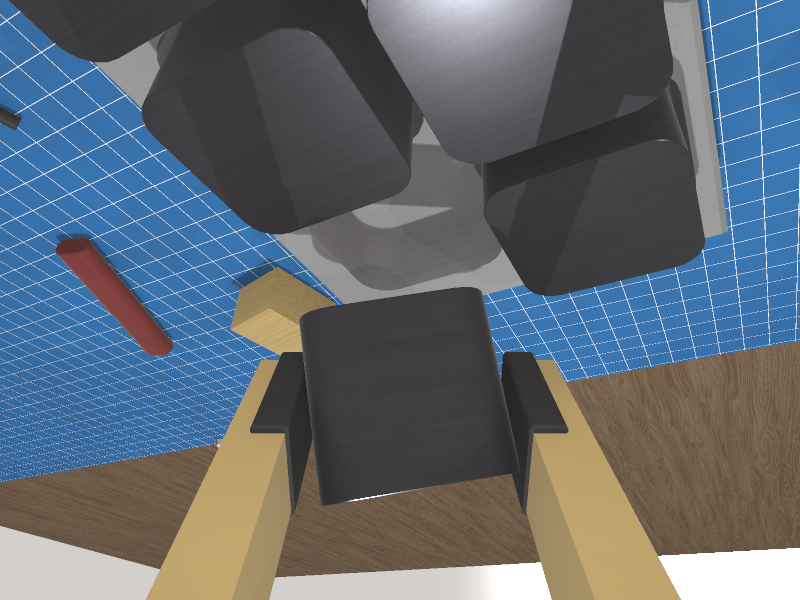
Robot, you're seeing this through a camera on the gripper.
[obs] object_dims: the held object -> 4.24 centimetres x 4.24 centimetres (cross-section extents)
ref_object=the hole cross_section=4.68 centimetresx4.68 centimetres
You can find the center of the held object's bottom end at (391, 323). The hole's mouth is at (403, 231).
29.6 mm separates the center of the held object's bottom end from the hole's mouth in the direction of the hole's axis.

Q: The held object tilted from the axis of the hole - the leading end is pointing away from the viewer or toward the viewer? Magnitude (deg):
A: Toward, 17 degrees
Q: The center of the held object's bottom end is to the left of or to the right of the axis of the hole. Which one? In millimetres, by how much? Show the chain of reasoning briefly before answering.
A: Leading end at (391, 323), hole at (403, 231)
Gap along the axis ≈ 29.6 mm
Pushed straight in, it lands at (396, 234)
Its miss has a component of 6.0 px to the left
Scale that way ≈ 3.59 px/mm
Offset = 6.0 / 3.59 = 1.7 mm
So: Left, 1.7 mm
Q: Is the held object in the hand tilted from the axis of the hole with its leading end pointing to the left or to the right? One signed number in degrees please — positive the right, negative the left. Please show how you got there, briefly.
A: Leading end at (391, 323)
30 mm back along its center line: (411, 444)
If it were straight, that would be at (383, 436)
The difference has a component of 28.4 px to the right
At about 4.36 px/mm, that's 28.4 / 4.36 = 6.5 mm
Its back end leans asin(6.5 / 30) = 13° that way, so its leading end points to the left
So: -13
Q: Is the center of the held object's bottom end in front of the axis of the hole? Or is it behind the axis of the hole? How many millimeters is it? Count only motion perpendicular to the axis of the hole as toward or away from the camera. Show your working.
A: Leading end at (391, 323), hole at (403, 231)
Gap along the axis ≈ 29.6 mm
Pushed straight in, it lands at (396, 234)
Its miss has a component of 2.9 px away from the viewer
Scale that way ≈ 2.39 px/mm
Offset = 2.9 / 2.39 = 1.2 mm
So: Behind, 1.2 mm
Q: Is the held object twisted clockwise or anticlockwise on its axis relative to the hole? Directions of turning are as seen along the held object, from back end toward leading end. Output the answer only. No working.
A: Clockwise
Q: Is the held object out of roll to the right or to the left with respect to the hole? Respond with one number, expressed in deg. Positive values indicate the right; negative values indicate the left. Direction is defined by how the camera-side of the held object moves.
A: 28
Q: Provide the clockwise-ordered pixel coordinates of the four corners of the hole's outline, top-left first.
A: (284, 203), (444, 142), (512, 257), (372, 296)
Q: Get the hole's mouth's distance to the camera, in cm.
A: 16.7 cm
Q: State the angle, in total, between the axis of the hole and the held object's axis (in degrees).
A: 21 degrees
